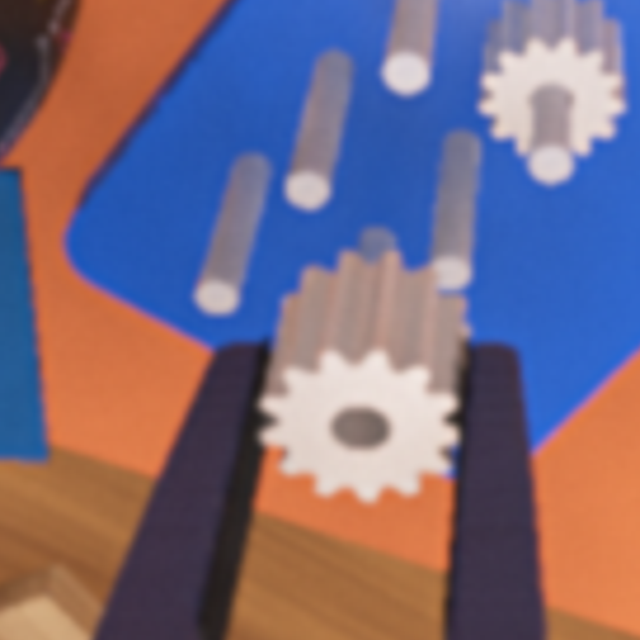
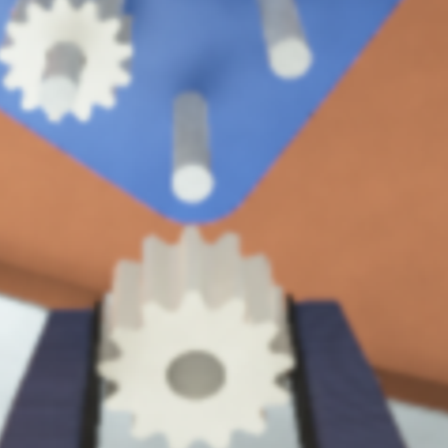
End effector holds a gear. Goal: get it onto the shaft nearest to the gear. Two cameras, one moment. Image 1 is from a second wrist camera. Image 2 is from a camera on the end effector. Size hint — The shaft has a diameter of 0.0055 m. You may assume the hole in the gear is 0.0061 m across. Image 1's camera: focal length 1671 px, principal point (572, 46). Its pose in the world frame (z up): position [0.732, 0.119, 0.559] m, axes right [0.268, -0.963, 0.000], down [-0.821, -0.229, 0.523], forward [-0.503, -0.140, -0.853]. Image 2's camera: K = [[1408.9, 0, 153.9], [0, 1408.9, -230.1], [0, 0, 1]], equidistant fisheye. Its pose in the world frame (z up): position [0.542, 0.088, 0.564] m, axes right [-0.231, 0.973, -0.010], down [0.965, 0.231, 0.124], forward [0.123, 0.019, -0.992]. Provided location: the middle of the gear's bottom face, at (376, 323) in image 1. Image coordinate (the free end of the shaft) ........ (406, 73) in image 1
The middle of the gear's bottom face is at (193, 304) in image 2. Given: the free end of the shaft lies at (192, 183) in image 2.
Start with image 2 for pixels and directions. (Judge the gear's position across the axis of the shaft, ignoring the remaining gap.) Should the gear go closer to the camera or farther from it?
Farther

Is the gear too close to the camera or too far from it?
Too close

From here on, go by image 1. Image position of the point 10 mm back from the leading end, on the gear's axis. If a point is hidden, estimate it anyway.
(366, 391)

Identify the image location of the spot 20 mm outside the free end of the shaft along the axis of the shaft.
(391, 167)

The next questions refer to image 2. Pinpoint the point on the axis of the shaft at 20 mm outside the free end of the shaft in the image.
(194, 247)

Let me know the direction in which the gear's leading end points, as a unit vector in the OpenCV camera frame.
[0.01, -0.12, 0.99]

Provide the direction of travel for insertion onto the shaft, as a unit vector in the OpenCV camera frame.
[0.01, -0.12, 0.99]

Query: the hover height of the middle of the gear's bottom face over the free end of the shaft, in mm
42.2

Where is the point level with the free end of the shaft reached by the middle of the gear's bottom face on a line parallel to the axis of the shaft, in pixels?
(189, 158)

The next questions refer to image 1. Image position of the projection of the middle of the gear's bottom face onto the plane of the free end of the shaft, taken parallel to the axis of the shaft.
(410, 99)

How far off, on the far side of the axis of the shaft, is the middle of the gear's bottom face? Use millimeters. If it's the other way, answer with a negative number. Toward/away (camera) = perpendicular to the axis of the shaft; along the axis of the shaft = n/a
3.7

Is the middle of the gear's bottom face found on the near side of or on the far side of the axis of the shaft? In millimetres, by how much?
3.7 mm to the far side
